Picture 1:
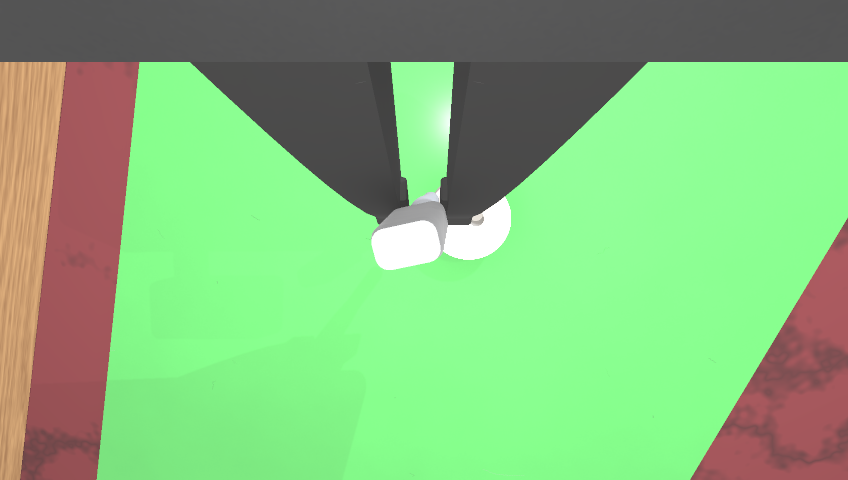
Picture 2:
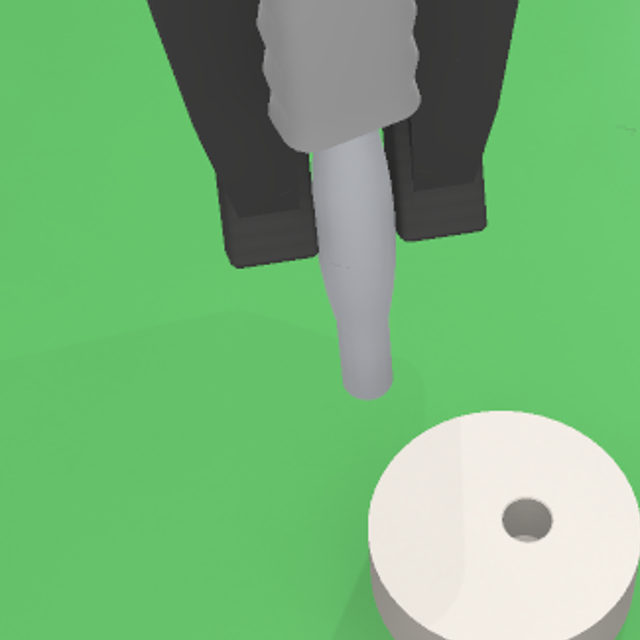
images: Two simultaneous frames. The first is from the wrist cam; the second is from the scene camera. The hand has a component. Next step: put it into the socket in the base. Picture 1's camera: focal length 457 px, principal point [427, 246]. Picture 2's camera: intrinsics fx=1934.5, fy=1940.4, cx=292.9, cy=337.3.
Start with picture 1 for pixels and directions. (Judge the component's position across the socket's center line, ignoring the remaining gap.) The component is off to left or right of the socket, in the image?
Left

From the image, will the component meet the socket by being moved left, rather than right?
No

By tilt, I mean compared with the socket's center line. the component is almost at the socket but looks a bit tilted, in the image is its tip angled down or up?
its tip is angled down.

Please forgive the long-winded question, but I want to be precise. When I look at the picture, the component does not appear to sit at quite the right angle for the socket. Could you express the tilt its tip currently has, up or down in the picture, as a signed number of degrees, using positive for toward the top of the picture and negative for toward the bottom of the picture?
-4°

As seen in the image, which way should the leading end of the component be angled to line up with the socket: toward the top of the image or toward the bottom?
top

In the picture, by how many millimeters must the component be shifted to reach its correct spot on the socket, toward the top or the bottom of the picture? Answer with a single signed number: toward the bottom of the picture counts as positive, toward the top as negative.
+12.3 mm
